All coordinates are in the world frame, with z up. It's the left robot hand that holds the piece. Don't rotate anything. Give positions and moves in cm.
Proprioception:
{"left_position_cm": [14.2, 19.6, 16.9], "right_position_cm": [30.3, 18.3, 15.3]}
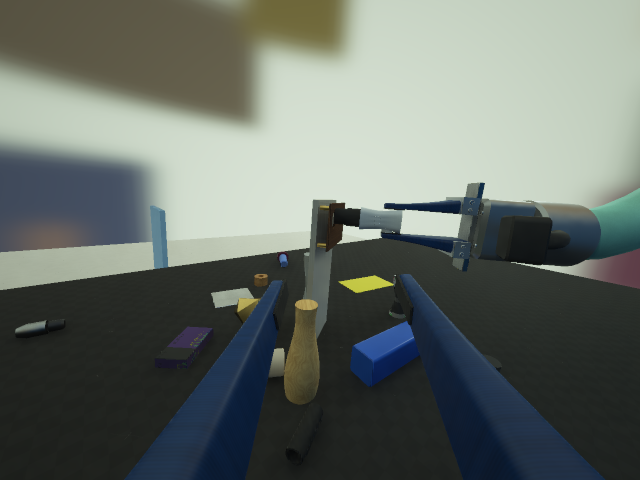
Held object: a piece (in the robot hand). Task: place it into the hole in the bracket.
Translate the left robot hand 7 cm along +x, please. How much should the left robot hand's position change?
[7.0, 0.0, 0.0]
